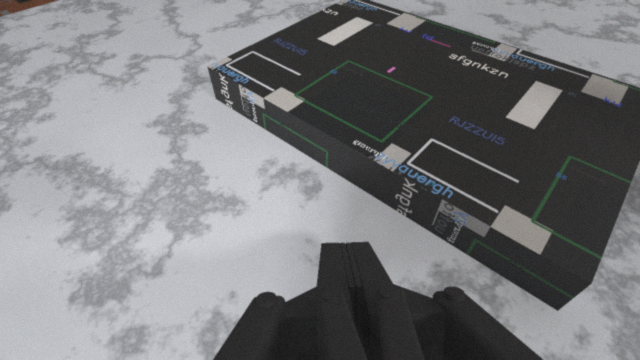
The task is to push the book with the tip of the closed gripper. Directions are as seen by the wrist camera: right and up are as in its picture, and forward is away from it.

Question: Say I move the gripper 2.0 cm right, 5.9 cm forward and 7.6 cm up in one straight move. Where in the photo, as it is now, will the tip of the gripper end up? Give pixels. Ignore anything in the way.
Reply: (375, 94)

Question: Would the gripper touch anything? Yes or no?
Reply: Yes

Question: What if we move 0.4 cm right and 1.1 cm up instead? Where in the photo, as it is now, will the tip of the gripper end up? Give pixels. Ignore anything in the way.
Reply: (358, 238)

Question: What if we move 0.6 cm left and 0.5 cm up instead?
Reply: (328, 254)
